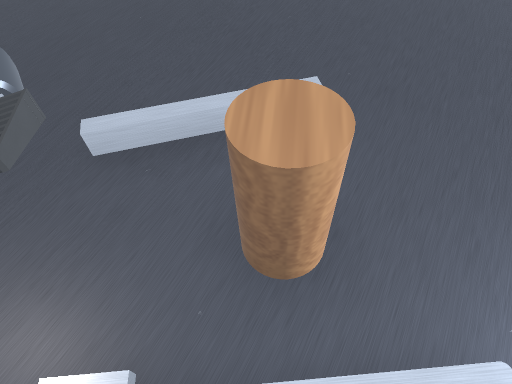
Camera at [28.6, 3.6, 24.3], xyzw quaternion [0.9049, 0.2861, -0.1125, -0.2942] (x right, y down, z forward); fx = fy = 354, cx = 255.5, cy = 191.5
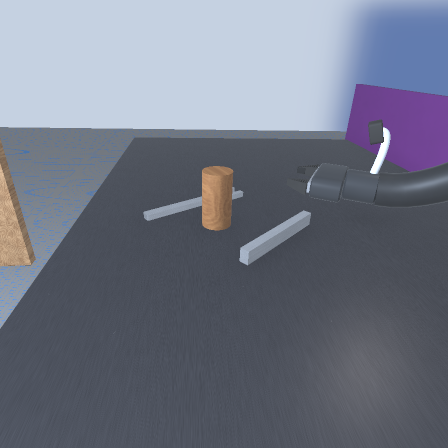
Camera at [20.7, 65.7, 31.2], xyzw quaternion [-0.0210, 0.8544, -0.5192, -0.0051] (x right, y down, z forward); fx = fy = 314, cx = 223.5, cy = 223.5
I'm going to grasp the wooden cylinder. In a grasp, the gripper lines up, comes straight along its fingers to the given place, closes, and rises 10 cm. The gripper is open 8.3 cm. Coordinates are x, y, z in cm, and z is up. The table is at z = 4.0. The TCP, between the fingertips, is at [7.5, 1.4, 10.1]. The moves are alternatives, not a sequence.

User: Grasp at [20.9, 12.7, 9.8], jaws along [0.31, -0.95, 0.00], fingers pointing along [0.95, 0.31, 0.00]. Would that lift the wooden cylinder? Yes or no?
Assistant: No

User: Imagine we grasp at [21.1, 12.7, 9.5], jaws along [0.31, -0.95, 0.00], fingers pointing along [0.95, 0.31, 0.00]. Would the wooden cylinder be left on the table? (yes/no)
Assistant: yes

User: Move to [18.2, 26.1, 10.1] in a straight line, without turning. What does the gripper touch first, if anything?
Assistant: Nothing
